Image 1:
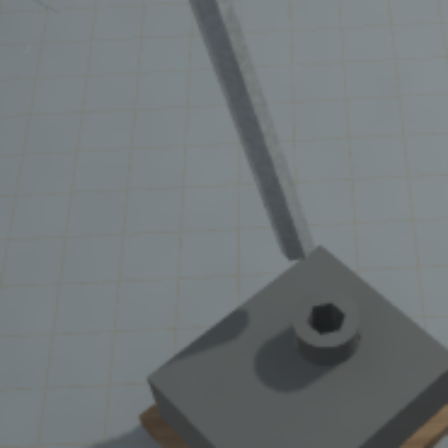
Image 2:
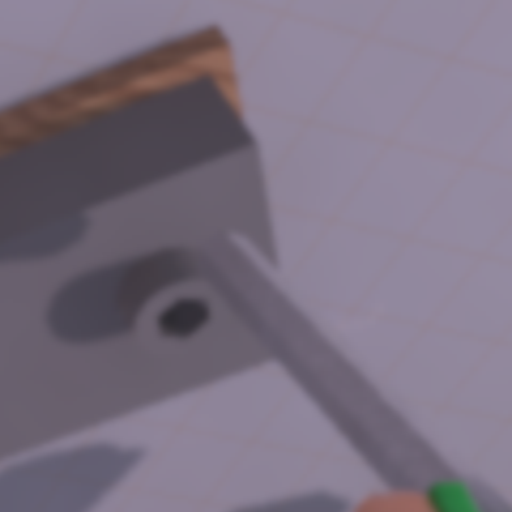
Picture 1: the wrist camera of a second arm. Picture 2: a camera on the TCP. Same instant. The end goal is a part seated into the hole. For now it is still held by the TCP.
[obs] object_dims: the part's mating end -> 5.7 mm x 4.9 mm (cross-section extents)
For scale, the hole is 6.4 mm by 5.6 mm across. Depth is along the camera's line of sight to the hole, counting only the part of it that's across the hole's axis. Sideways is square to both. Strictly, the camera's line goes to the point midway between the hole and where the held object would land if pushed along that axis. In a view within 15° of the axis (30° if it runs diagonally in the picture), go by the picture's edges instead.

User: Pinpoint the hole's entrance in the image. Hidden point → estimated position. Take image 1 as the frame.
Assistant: (326, 318)
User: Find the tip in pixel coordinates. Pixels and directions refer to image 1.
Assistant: (298, 251)
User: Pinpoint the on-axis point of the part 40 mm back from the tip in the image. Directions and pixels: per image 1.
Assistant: (221, 32)
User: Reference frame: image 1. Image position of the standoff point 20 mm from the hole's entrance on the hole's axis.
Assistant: (322, 242)
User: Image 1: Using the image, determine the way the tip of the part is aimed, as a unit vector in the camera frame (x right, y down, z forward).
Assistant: [0.26, 0.71, 0.65]
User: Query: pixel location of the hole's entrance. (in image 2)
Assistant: (183, 318)
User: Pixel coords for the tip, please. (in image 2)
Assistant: (220, 253)
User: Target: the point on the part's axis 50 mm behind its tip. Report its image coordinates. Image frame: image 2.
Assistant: (414, 461)
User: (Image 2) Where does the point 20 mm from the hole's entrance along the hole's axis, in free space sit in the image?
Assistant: (254, 440)
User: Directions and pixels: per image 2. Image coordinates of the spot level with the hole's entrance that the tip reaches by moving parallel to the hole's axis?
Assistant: (207, 232)
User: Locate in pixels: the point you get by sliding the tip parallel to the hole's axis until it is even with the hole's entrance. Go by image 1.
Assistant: (299, 264)
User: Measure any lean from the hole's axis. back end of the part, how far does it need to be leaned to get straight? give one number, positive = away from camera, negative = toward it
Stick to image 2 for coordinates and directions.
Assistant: +19°
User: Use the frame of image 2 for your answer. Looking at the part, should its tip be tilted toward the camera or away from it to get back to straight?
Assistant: toward
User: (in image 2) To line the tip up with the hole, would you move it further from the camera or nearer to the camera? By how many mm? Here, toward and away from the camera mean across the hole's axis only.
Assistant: further, 9.7 mm
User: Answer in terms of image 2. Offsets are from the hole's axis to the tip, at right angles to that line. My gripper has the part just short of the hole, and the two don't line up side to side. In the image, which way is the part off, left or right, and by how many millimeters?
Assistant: Right, 6.6 mm
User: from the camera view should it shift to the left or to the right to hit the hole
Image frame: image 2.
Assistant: to the left
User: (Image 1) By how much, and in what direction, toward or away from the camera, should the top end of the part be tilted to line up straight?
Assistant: 15° toward the camera
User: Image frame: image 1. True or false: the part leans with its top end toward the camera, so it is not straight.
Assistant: False
